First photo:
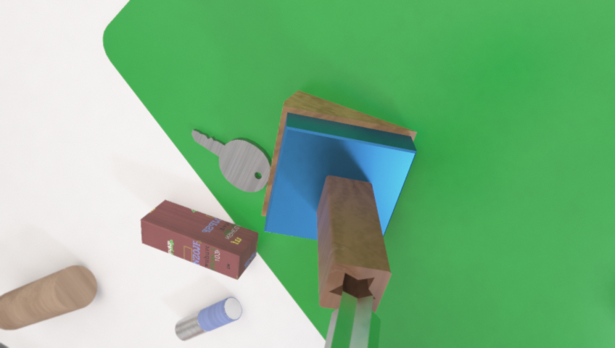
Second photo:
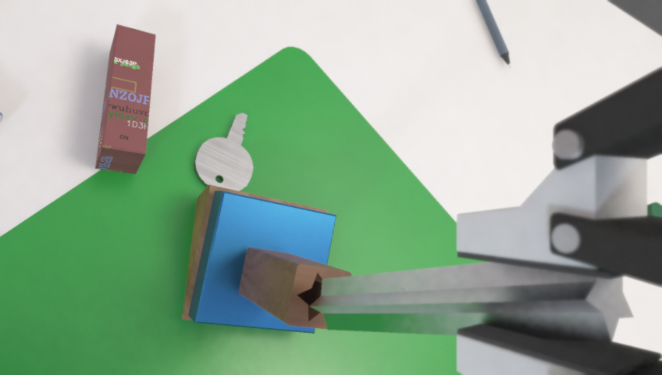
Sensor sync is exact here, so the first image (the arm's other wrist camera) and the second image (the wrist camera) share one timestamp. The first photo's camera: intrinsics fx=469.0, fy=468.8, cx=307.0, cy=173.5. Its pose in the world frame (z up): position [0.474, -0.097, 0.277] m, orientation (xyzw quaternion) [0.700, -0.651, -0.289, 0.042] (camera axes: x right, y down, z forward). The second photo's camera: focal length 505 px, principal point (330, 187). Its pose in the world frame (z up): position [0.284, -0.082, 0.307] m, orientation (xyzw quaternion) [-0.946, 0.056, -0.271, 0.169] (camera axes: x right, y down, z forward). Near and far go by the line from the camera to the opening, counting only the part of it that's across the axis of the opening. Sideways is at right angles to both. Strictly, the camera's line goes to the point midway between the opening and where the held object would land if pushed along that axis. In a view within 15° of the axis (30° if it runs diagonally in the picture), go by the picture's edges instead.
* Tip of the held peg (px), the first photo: (356, 309)
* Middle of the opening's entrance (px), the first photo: (354, 289)
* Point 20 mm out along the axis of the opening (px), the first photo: (360, 340)
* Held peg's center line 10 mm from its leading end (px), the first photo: (353, 332)
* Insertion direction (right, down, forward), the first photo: [0.00, -0.53, 0.85]
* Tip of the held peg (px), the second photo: (331, 303)
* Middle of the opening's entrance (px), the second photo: (320, 297)
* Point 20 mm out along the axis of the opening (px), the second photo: (349, 311)
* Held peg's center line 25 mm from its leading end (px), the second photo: (382, 301)
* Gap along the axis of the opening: 8 mm
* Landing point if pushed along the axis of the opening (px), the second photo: (319, 298)
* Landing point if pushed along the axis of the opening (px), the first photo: (354, 290)
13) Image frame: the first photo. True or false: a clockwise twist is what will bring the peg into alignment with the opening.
True
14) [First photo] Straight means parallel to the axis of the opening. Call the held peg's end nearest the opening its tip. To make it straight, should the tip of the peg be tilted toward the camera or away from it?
The tip should be tilted 9° toward the camera.
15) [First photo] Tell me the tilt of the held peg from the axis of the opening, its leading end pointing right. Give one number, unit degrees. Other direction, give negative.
11
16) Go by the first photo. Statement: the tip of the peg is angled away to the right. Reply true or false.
true
